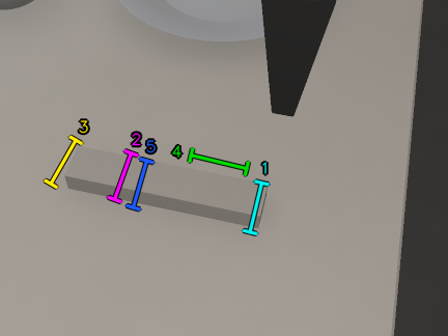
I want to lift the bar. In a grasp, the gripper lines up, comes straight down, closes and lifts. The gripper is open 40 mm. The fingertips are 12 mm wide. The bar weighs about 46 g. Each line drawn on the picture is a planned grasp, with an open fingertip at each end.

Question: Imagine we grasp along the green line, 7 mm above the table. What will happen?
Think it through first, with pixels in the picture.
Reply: Open fingertips: [191, 155] and [246, 168]
Way in: clear.
Between the pads: nothing. They close 9 mm to the side of it.
Answer: The fingers miss it, and close on air.
